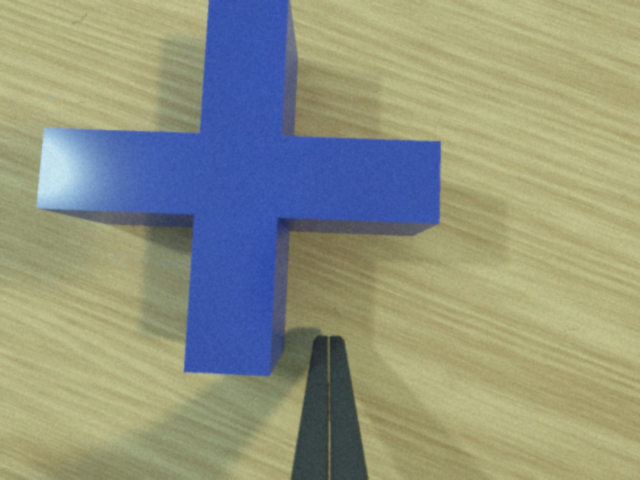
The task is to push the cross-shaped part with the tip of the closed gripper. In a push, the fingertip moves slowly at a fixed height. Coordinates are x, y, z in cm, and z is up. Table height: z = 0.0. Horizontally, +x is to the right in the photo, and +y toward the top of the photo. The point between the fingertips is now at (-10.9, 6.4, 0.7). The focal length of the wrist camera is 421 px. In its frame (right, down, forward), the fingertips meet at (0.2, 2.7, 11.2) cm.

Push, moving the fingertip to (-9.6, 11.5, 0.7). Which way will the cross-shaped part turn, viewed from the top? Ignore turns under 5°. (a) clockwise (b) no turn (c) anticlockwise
c

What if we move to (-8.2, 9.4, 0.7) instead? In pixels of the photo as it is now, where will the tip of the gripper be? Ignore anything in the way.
(427, 230)

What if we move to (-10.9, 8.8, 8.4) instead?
(329, 205)

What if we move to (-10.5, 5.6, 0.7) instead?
(342, 371)
